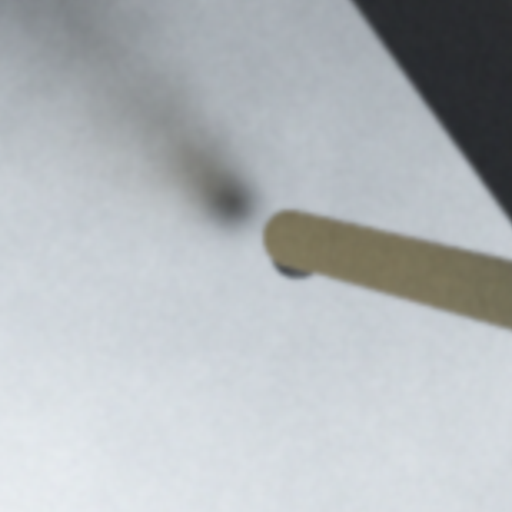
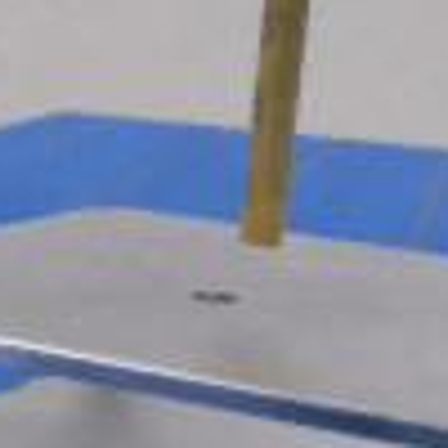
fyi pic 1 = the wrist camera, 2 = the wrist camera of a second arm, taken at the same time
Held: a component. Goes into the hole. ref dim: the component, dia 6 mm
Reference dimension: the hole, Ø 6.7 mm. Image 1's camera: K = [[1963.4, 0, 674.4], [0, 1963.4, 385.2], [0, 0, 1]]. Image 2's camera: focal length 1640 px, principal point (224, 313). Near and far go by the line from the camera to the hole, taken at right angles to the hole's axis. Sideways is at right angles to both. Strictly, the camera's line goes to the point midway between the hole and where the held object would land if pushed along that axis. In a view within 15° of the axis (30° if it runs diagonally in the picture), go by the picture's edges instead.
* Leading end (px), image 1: (289, 237)
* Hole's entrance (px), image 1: (298, 250)
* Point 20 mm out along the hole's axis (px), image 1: (373, 286)
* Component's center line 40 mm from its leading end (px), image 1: (469, 284)
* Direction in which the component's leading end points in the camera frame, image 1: [-0.56, -0.17, 0.81]
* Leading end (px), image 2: (260, 241)
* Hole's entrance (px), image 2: (215, 297)
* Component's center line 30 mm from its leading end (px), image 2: (284, 24)
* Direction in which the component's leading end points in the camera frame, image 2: [-0.10, 0.96, 0.28]
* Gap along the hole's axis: 8.4 mm
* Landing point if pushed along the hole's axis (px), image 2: (255, 301)
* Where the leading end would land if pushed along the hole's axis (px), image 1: (259, 223)
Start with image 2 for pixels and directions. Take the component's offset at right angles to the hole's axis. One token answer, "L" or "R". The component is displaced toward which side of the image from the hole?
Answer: R
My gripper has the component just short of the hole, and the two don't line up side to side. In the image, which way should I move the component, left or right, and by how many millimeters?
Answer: Left, 5.6 mm
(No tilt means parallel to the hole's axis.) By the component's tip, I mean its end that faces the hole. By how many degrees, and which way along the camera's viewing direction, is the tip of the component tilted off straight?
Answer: 4° away from the camera
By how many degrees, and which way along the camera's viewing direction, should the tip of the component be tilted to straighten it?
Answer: 4° toward the camera
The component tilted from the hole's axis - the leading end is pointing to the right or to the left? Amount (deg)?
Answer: Left, 1 degree
